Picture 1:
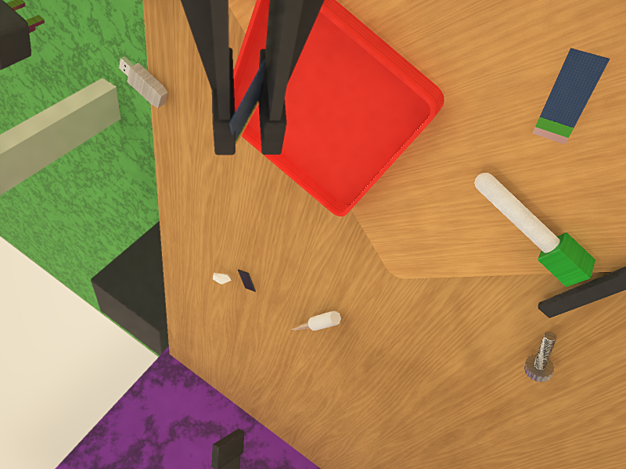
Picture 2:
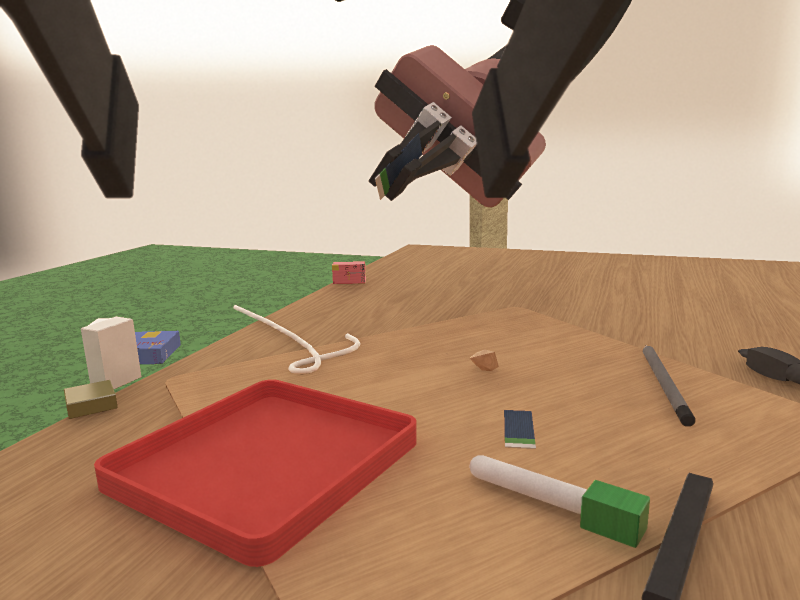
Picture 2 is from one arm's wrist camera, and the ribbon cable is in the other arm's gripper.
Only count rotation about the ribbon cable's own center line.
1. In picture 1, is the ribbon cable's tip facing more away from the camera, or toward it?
away
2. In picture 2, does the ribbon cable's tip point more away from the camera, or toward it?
toward
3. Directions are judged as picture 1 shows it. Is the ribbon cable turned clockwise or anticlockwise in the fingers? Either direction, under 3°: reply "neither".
clockwise
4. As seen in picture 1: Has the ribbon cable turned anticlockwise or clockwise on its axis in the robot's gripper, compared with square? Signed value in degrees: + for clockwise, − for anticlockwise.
+30
